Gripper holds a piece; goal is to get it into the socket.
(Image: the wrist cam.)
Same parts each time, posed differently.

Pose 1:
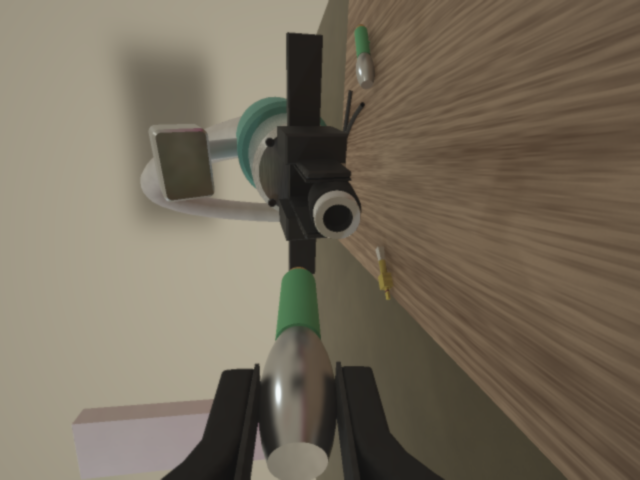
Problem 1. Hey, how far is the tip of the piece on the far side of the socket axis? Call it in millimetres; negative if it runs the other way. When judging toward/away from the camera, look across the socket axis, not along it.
24
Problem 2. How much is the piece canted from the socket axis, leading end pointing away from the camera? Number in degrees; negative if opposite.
4.9
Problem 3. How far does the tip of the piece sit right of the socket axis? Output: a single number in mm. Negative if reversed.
-19
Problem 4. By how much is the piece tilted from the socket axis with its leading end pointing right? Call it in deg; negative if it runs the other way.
0.0
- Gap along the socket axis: 1 mm

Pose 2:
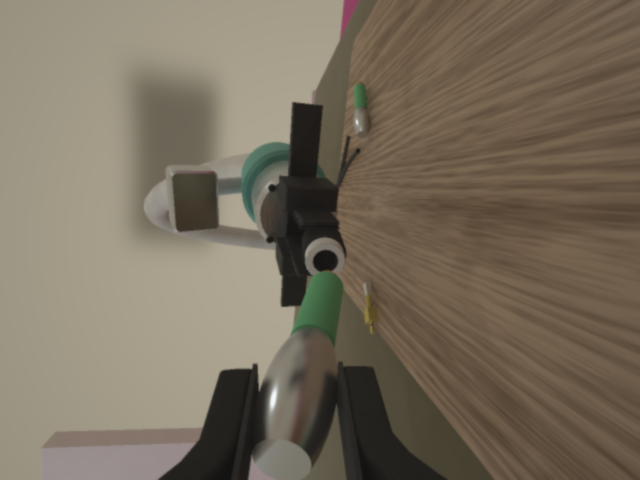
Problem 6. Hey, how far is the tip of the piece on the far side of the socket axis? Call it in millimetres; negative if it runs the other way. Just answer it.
2
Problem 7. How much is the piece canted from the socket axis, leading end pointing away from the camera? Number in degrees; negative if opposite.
3.3
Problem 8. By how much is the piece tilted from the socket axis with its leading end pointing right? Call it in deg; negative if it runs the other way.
11.5
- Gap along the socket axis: 13 mm

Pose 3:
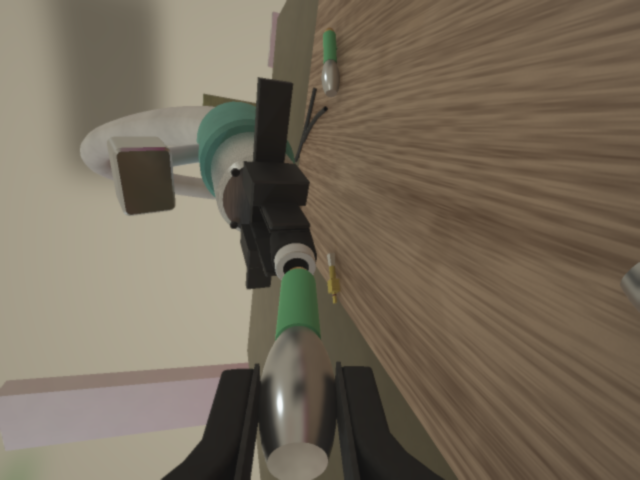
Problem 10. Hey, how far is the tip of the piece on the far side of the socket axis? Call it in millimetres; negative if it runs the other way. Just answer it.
-2
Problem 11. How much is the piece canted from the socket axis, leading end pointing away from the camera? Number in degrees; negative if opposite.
11.8
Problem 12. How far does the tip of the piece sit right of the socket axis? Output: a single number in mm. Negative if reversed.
0
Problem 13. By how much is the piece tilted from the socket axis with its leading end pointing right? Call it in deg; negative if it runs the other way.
4.9
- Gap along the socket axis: 8 mm

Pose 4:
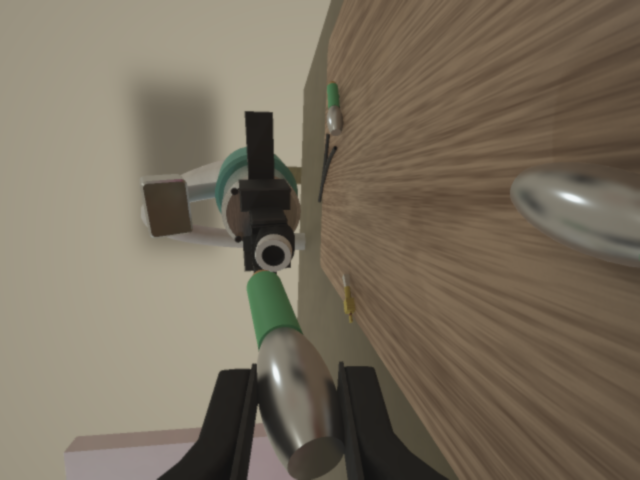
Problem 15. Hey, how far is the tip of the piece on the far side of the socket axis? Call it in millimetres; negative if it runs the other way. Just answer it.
-2
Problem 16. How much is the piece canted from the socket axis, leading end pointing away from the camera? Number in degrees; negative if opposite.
3.6
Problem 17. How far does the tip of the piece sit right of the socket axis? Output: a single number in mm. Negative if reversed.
-3
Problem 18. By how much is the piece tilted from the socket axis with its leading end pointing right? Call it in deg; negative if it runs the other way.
-13.9
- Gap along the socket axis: 29 mm

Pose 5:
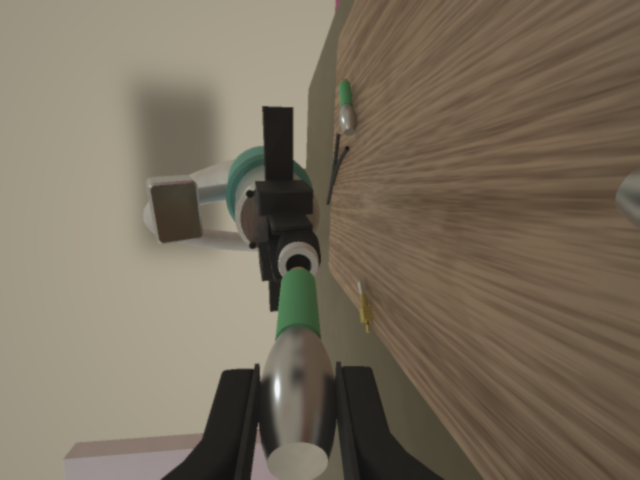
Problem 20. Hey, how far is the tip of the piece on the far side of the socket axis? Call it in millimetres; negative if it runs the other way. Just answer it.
0
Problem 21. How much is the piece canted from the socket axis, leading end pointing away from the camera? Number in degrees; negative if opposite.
0.0
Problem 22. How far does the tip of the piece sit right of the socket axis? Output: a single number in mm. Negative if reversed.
0
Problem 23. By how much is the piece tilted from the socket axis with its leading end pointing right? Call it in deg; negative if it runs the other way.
0.0
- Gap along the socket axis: 10 mm

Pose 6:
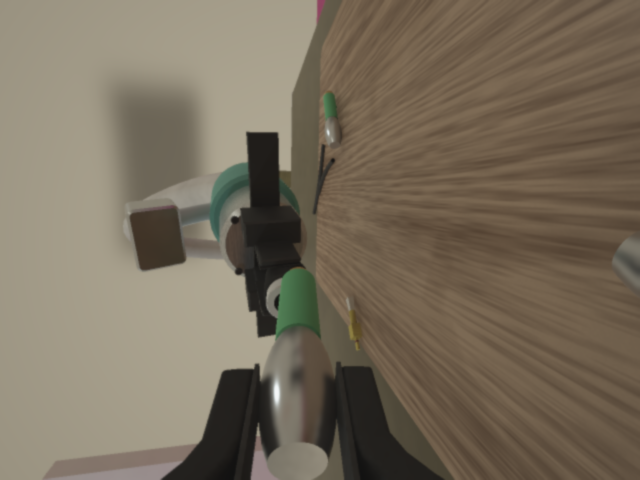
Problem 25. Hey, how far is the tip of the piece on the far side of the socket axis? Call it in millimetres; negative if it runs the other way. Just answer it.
-13
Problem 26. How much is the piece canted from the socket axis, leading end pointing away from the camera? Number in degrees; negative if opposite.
0.0
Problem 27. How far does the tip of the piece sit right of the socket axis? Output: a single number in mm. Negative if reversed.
5
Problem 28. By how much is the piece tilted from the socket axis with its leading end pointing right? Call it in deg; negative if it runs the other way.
2.8
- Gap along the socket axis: 1 mm

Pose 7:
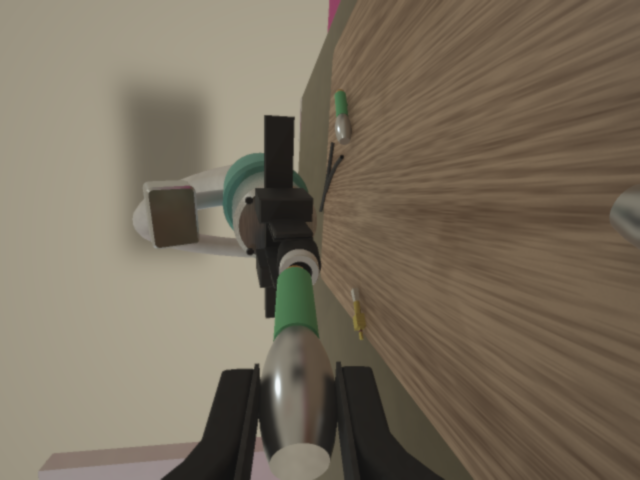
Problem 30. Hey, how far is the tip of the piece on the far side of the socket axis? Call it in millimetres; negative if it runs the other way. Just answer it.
-4
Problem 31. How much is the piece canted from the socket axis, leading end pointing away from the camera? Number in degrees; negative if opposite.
-1.9
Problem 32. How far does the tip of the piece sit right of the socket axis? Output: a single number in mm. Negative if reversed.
-2
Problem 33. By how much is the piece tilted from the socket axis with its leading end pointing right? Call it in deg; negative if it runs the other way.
0.0
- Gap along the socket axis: 11 mm

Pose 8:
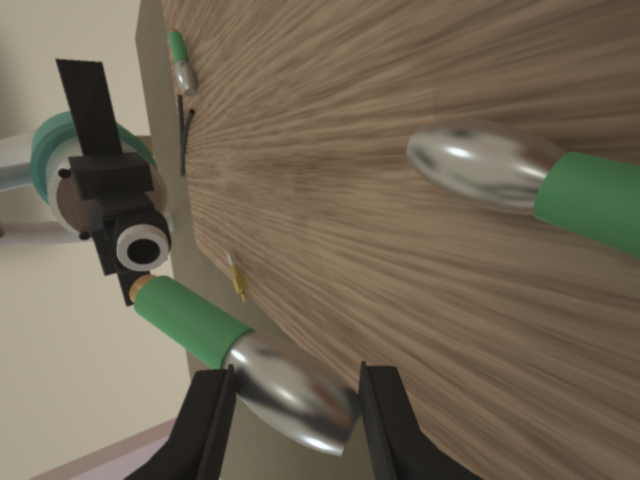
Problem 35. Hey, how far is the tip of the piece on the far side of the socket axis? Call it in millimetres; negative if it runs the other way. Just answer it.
-3
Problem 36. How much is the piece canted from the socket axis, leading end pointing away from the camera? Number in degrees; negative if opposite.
-3.1
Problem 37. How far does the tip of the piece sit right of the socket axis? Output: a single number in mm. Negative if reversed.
-1
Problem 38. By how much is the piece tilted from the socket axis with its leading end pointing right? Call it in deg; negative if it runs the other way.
-32.3
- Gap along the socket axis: 30 mm
